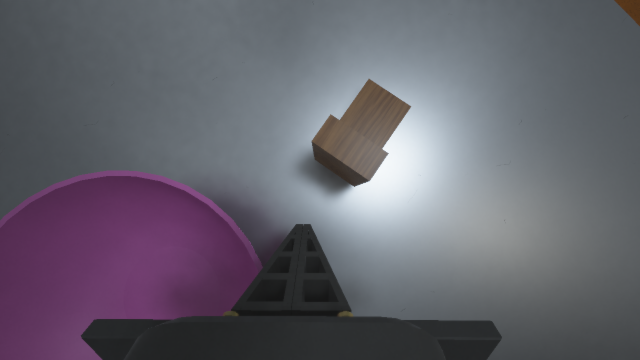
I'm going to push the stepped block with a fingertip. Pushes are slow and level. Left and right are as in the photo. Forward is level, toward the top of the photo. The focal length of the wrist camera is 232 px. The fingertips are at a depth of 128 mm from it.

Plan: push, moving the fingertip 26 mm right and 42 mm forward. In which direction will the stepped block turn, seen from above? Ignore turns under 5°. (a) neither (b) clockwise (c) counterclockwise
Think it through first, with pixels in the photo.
The push goes from (303, 229) to (349, 153).
In the photo, it goes mostly up.
The center of mass is at (355, 142). Projected to the push's height, it's at (362, 129).
The push's line passes through the center of mass.
Pushing up, through the center of mass, slides it with almost no turn.
Answer: a
